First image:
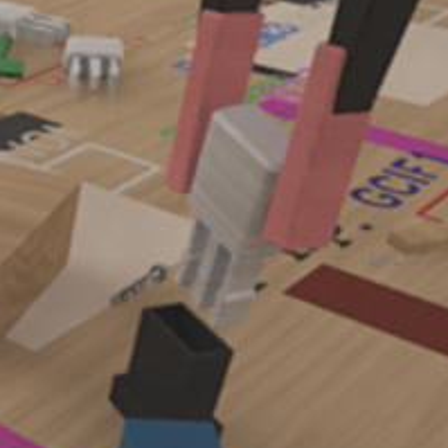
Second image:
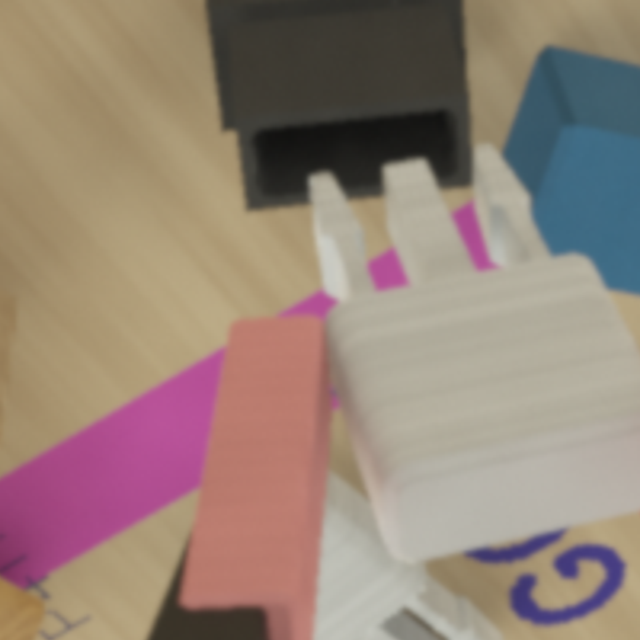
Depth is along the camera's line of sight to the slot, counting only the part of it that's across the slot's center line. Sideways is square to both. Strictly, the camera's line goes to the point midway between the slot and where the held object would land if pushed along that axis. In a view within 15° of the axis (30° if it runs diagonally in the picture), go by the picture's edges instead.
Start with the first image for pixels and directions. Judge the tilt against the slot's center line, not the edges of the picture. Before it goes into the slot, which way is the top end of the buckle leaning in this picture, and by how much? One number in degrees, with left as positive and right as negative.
-2°
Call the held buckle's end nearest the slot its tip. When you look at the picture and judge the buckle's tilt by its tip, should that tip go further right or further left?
The tip should go further right.
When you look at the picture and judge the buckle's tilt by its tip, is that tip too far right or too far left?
The tip is too far left.
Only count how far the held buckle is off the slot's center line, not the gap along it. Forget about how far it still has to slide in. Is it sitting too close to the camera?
Yes
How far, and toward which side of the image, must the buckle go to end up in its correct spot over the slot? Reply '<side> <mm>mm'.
left 2.6mm
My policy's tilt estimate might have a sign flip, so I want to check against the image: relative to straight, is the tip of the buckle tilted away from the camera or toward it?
The tip is tilted away from the camera.
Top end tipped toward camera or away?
toward
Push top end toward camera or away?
away
